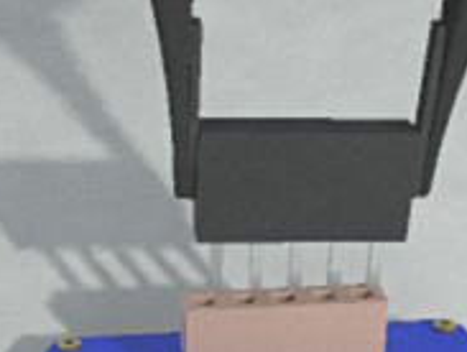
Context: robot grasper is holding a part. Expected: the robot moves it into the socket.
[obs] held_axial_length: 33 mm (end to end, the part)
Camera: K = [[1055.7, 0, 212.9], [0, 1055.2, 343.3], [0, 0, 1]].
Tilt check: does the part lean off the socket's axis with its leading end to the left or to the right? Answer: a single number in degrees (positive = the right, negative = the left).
-2.6
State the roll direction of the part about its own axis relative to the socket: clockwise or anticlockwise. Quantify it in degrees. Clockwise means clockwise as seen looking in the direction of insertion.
0.0 deg
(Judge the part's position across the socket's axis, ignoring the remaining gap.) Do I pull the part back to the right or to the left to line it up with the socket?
left
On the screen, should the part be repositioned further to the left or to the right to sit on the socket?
It should be repositioned further to the left.
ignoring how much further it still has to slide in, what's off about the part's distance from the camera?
it's too far
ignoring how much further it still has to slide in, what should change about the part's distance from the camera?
make it closer
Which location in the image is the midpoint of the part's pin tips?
x=294, y=286
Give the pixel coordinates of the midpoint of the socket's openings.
x=283, y=296
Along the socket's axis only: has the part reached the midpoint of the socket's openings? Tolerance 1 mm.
Yes
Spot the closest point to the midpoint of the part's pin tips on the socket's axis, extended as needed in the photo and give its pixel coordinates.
x=283, y=292
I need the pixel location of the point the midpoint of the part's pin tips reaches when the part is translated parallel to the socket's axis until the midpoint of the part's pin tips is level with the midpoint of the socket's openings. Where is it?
x=293, y=290
